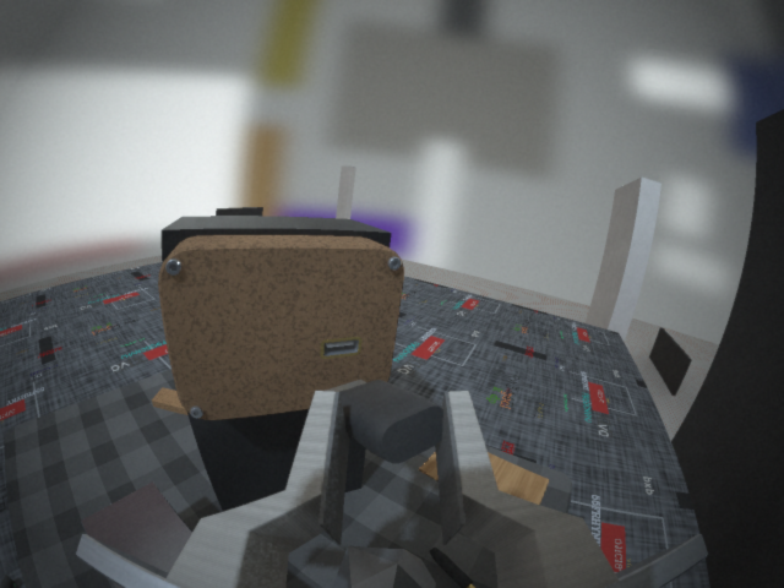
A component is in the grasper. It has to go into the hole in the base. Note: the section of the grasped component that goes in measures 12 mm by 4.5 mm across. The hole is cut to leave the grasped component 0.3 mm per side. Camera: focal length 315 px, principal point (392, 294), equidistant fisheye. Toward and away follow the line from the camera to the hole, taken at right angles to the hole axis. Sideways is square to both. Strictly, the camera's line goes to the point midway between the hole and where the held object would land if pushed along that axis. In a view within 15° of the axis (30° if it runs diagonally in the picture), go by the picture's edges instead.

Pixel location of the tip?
(344, 391)
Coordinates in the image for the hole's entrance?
(341, 347)
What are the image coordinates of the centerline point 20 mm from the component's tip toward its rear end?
(376, 411)
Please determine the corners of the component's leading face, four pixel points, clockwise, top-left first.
(323, 390), (360, 378), (363, 392), (327, 404)
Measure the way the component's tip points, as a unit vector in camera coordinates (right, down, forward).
[-0.52, 0.02, 0.85]
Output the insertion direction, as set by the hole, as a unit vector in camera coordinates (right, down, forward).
[-0.47, -0.32, 0.82]
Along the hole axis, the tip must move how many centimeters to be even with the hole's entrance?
1.83 cm
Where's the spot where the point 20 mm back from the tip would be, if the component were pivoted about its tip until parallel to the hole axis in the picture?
(372, 436)
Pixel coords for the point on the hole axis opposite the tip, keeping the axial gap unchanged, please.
(362, 376)
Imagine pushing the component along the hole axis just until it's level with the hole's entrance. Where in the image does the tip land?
(325, 360)
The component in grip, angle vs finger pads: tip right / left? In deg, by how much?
31 deg left
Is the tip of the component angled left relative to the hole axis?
yes
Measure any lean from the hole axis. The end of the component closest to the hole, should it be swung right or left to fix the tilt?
It should be swung right.
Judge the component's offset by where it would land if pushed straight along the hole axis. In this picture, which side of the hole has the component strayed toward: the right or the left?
It has strayed toward the left.
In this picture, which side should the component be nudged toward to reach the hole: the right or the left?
It should be nudged toward the right.
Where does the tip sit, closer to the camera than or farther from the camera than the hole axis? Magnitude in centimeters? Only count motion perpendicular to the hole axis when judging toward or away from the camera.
0.10 cm farther
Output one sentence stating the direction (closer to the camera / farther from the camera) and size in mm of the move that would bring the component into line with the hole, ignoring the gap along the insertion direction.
Move it 1.0 mm closer to the camera.
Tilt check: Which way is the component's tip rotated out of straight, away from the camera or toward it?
The tip is rotated 16° away from the camera.
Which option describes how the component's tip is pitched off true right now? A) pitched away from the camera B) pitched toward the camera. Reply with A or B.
A
